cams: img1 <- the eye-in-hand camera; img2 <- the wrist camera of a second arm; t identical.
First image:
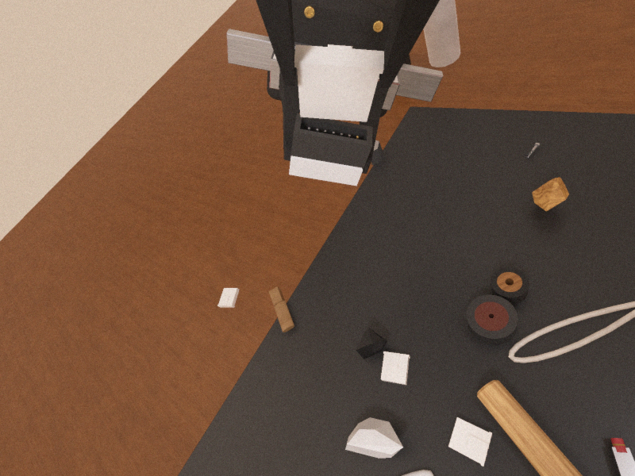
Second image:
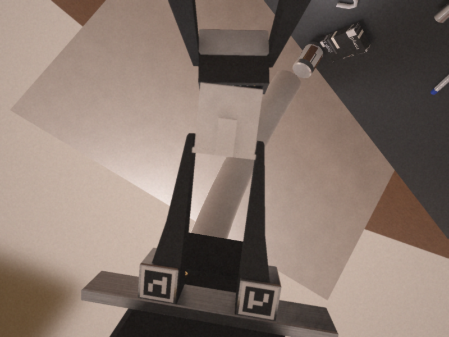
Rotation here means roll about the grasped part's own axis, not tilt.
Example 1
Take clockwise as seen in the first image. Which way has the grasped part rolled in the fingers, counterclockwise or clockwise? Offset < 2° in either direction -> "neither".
Clockwise
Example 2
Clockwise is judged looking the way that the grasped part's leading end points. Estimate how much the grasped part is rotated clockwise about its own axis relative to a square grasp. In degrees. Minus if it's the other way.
+3
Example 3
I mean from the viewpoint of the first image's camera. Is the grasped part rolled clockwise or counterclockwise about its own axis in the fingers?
Clockwise
